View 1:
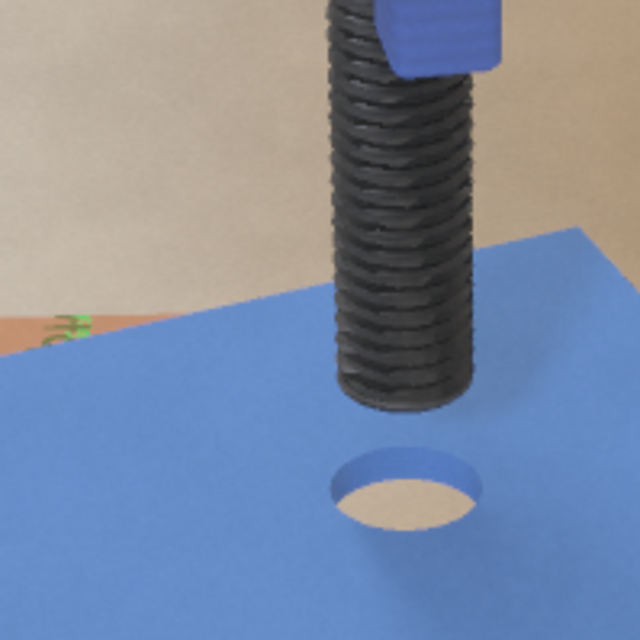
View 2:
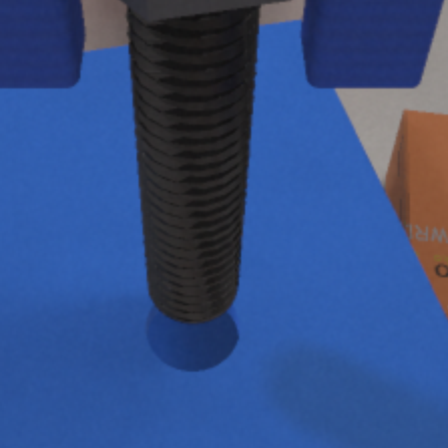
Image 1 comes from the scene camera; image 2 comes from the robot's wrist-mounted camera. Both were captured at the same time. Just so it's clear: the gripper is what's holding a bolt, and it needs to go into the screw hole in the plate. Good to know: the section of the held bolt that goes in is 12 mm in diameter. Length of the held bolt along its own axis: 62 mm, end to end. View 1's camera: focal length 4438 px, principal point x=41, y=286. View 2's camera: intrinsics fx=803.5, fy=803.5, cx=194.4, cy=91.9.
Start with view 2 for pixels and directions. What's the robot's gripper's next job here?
It's lined up and straight, so slide it straight in.
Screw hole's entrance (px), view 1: x=406, y=487
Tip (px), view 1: x=404, y=379
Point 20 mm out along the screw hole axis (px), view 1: x=403, y=287
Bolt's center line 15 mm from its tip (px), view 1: x=402, y=225
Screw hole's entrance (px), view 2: x=192, y=326
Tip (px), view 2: x=193, y=284
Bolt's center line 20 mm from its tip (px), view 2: x=193, y=187
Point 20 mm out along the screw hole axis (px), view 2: x=192, y=243
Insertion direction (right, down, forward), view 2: [0.00, 0.70, 0.71]
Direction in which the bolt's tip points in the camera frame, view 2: [0.00, 0.70, 0.71]
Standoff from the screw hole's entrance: 11.0 mm
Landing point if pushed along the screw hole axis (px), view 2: x=193, y=326
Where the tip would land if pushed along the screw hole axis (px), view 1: x=406, y=487
